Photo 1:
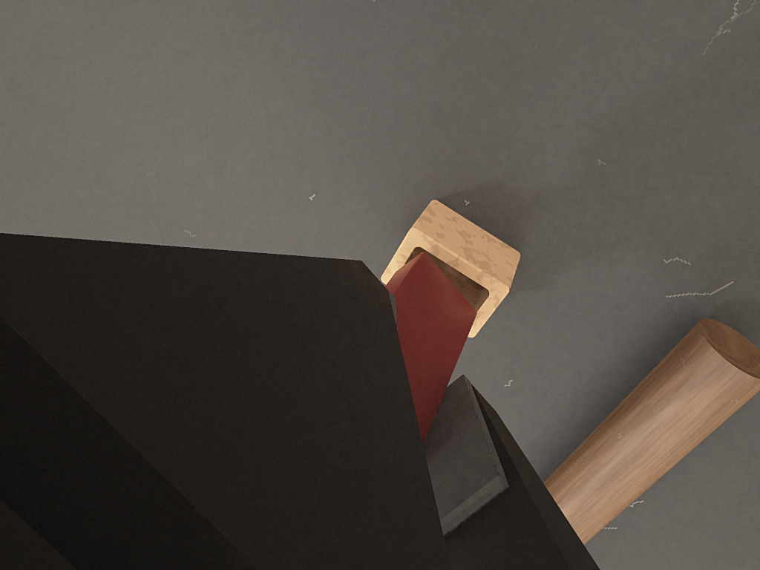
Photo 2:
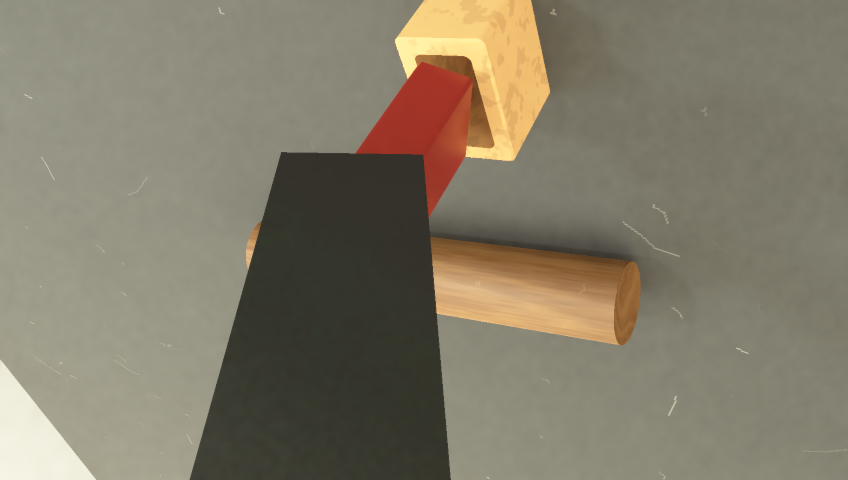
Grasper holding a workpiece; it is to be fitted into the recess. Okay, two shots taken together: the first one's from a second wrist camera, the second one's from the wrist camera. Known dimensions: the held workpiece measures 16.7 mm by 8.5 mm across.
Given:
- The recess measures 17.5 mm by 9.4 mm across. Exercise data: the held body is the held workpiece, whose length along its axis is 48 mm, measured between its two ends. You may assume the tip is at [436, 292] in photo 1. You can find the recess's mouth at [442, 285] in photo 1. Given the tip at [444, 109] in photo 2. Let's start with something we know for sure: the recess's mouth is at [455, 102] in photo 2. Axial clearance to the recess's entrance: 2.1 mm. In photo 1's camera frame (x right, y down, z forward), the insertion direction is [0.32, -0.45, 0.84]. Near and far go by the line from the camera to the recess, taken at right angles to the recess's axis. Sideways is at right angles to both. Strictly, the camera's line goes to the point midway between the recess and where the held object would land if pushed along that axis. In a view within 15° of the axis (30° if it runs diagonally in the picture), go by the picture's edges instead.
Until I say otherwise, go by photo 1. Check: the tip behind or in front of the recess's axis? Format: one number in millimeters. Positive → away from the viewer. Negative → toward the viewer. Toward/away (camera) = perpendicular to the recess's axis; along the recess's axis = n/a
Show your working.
Photo 1: tip at [436, 292], recess at [442, 285]
Photo 2: tip at [444, 109], recess at [455, 102]
Let g be the gap along the axis, d the offset away from photo 1's camera, and s the offset to the right in photo 1
s ≈ -0.4 mm
In photo 1 it looks 1.8 mm out along the axis: 0.51 g + 0.86 d = 1.8
In photo 2 it looks 1.7 mm out along the axis: 0.73 g + 0.47 d + 0.49 s = 1.7
Solving: g = 2.0 mm, d = 0.9 mm
So: +0.9

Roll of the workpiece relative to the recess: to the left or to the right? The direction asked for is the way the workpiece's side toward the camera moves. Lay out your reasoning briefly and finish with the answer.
Across its tip, its midline runs from [410, 263] to [461, 321]
Matched to the recess, that would run from [403, 271] to [469, 313]
So it's rolled about 19° to the right
So: Right

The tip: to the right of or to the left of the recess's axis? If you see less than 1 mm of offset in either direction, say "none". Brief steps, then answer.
Tip at [436, 292], recess at [442, 285]
Gap along the axis ≈ 2.1 mm
Pushed straight in, it lands at [438, 287]
Its miss has a component of 2.0 px to the left
Scale that way ≈ 4.98 px/mm
Offset = 2.0 / 4.98 = 0.4 mm
So: none

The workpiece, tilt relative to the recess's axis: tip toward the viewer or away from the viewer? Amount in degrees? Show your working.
If it were straight, the workpiece would be seen about 31° from end-on
It's seen about 31° from end-on
Its back end leans 31 - 31 = 0°
So: 0°

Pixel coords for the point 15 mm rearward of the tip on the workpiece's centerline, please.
[415, 330]

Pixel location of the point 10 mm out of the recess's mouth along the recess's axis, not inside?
[429, 309]

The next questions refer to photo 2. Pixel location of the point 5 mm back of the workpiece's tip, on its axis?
[430, 130]

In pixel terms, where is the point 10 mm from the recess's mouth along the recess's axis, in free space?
[428, 146]

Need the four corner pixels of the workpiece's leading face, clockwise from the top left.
[423, 62], [470, 77], [463, 153], [420, 137]

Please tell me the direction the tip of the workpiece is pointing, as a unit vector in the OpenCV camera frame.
[0.42, -0.71, 0.56]

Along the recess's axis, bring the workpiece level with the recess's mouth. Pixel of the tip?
[449, 100]
